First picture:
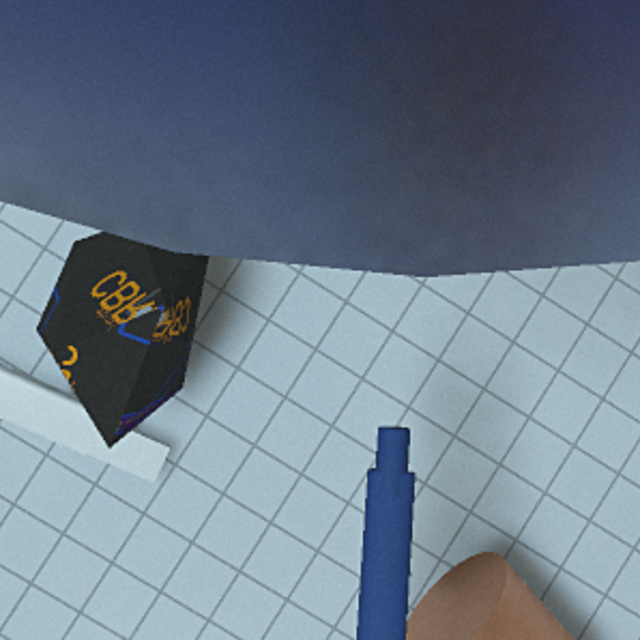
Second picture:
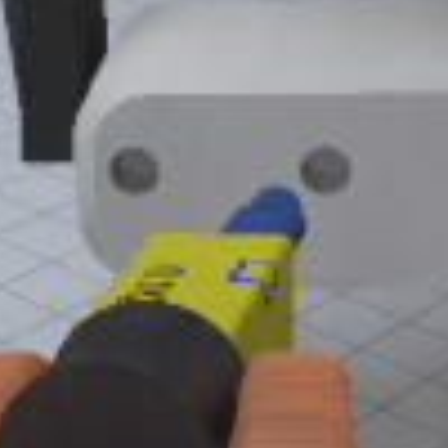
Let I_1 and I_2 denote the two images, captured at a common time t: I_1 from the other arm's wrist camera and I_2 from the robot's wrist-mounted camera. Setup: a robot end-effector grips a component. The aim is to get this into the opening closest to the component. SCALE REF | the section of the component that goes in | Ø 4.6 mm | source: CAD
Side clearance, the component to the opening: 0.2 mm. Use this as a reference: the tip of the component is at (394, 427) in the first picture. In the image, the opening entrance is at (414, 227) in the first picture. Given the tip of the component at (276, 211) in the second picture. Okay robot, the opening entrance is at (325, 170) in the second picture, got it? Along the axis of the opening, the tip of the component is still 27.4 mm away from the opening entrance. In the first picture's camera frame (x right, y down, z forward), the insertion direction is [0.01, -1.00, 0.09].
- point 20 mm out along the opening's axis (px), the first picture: (413, 366)
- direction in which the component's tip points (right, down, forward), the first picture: [0.06, -0.97, 0.24]
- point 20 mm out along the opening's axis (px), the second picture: (313, 244)
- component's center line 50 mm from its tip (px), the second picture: (179, 358)
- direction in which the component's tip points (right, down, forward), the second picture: [0.17, -0.18, 0.97]
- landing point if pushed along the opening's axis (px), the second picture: (298, 113)
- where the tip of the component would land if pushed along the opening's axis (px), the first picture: (396, 230)
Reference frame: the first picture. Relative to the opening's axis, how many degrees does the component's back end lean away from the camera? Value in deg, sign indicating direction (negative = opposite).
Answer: -9
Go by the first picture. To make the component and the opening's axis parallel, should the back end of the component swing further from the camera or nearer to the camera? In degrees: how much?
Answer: further, 9°
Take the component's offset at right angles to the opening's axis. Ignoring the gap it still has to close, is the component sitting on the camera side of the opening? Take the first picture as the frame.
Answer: Yes
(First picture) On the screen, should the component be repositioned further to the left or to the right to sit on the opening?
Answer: It should be repositioned further to the right.
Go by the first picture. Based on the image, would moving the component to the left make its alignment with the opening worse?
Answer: Yes
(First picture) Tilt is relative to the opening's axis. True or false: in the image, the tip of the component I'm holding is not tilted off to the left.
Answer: True
